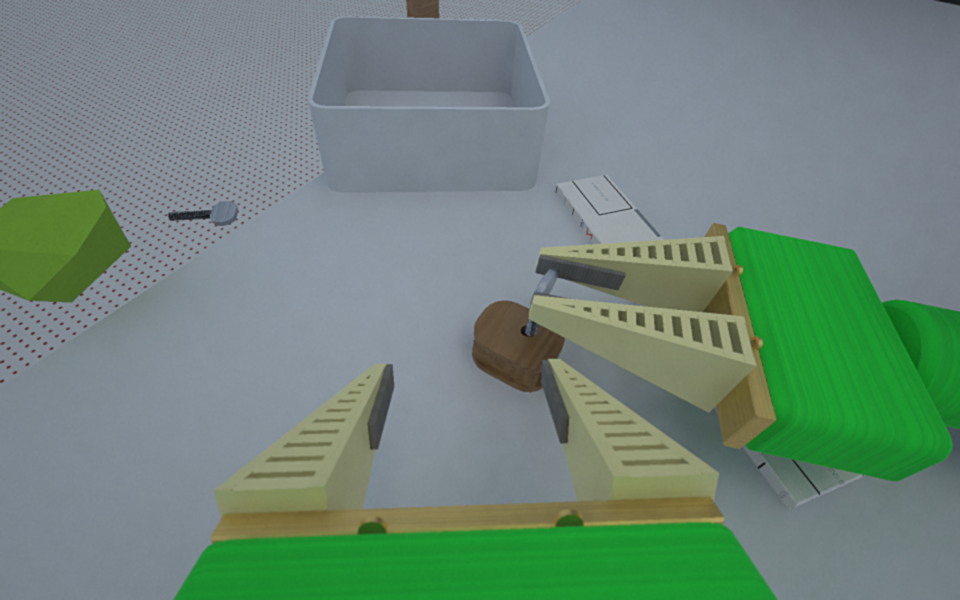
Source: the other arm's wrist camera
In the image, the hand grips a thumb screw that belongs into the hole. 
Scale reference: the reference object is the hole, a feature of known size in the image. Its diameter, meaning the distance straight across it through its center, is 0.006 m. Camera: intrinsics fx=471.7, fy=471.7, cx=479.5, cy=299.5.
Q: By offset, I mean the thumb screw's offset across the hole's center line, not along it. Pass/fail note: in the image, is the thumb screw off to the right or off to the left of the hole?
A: Off to the right

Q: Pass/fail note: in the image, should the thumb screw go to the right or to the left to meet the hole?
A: To the left

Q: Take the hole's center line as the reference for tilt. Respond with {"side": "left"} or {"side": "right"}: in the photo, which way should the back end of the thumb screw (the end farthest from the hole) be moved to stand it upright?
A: {"side": "left"}

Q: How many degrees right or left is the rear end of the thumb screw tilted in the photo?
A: 3° right.
